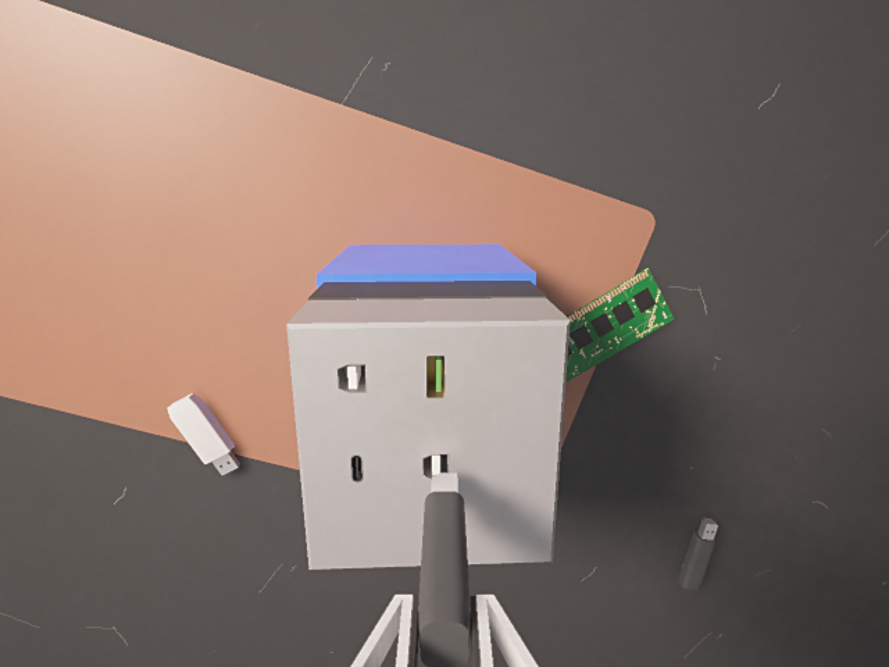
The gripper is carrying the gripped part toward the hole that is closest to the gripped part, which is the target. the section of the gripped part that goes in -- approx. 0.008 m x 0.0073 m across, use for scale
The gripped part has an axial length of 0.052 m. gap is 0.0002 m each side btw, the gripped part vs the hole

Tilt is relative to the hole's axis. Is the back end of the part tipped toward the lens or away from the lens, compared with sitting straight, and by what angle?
Away from the lens, 1.7°
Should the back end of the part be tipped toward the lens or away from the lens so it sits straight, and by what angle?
Toward the lens, 1.7°
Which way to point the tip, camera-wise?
Away from the camera.
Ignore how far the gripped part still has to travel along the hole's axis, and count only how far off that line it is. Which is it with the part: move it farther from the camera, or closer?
Move it closer to the camera, 3.6 mm.
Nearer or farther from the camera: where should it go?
nearer
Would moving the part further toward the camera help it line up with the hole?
Yes
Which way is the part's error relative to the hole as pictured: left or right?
Right
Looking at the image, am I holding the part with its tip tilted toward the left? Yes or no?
No
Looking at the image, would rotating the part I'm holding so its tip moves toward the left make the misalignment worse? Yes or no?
No
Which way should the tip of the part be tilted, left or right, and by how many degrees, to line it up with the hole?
Left, 2.6 degrees
